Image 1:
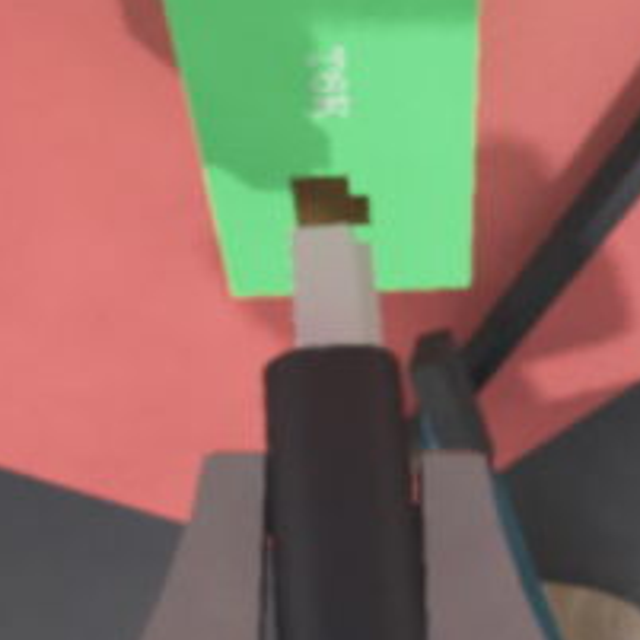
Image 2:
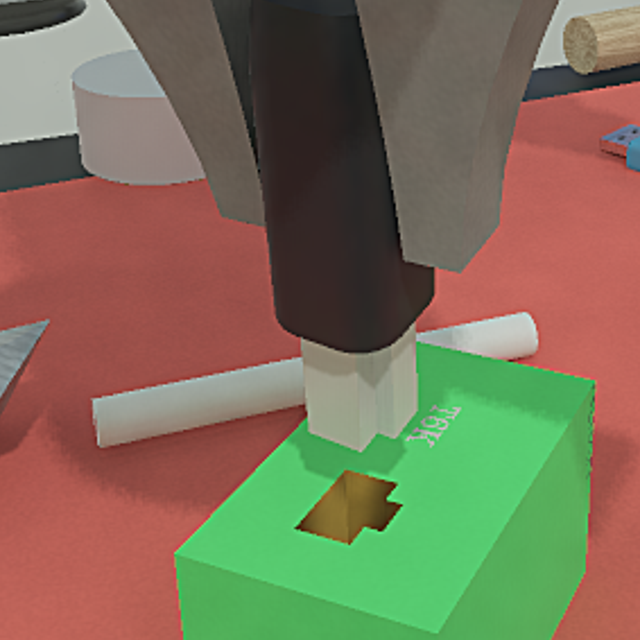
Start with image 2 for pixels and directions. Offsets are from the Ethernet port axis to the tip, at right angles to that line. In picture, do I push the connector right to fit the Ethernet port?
No
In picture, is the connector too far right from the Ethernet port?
Yes
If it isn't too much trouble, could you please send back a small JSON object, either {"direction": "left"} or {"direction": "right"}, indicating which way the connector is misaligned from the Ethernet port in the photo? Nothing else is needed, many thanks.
{"direction": "right"}
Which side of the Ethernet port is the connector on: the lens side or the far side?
the far side
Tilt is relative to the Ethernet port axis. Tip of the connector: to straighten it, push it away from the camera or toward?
Toward
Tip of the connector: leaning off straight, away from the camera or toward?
Away
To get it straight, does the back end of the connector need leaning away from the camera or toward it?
Away from the camera
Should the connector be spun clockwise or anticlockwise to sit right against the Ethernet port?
anticlockwise
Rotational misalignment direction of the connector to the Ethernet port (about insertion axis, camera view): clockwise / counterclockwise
clockwise
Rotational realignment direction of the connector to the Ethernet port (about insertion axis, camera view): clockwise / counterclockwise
counterclockwise
